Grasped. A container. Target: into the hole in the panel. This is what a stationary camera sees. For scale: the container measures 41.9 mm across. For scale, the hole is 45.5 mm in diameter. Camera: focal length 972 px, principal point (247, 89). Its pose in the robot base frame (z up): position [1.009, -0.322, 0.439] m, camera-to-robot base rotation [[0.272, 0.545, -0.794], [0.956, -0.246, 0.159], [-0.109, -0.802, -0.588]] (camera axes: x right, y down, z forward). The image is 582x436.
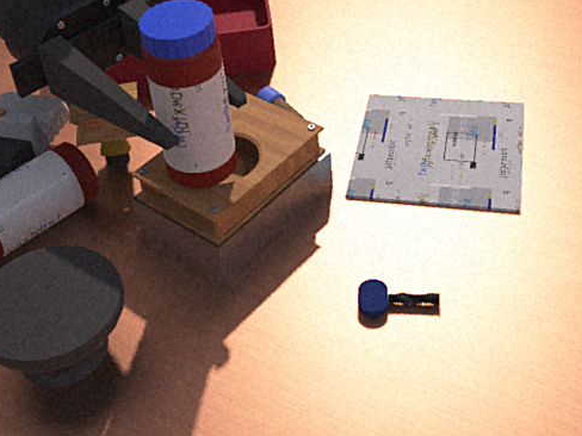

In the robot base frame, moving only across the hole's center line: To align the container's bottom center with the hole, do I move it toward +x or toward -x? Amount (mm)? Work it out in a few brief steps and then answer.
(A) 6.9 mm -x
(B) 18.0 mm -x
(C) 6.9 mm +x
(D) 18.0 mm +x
Move to the right ≈ 12.2 mm, along [0.14, 0.99, 0.00]
Move further from the camera ≈ 8.7 mm, along [-0.99, 0.14, 0.00]
x: 12.2 × 0.14 + 8.7 × -0.99 = -6.9 mm
Final answer: A
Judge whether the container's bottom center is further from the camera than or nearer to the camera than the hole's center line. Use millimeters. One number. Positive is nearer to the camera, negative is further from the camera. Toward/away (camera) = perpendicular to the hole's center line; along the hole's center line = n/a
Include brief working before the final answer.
Bottom at (202, 166), hole at (221, 157)
Gap along the axis ≈ 2.7 mm
Pushed straight in, it lands at (203, 170)
Its miss has a component of 9.4 px nearer to the camera
Scale that way ≈ 1.08 px/mm
Offset = 9.4 / 1.08 = 8.7 mm
Final answer: 8.7
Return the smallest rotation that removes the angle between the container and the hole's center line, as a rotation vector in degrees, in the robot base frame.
[0, 0, 0]
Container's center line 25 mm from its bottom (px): (196, 133)
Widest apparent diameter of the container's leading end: 64 px
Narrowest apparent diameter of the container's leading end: 41 px
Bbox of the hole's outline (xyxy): [184, 133, 259, 182]
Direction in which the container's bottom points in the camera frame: [0.11, 0.80, 0.59]
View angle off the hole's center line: 50°
